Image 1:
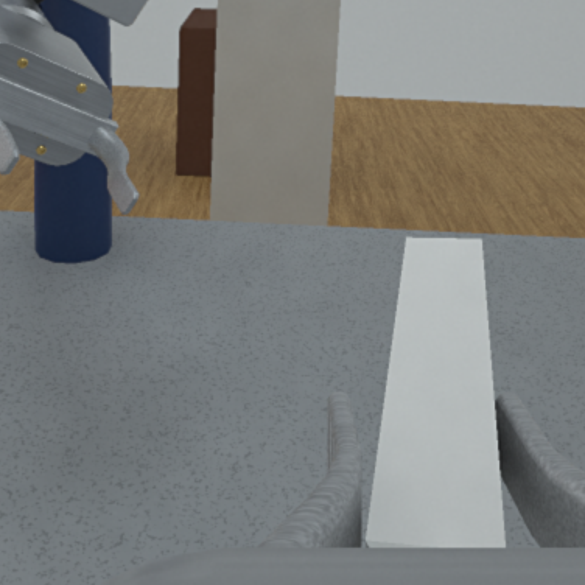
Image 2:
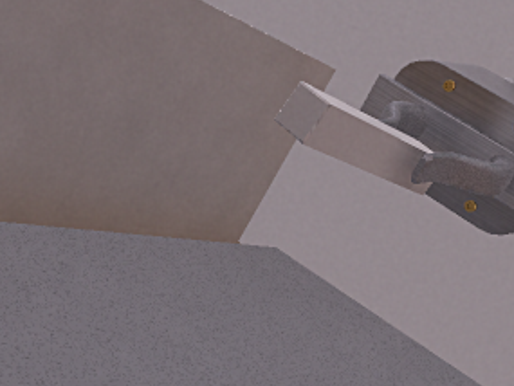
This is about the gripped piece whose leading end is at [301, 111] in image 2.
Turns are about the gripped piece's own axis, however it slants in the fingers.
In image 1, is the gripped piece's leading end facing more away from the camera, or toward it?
Away
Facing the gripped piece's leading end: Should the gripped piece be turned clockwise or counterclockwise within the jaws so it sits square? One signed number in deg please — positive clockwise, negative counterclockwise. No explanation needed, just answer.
-4
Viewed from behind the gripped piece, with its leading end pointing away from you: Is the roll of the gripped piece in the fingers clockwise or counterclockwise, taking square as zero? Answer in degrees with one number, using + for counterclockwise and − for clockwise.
4
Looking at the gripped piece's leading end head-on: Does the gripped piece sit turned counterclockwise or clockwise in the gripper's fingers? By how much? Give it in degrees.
Clockwise, 4 degrees
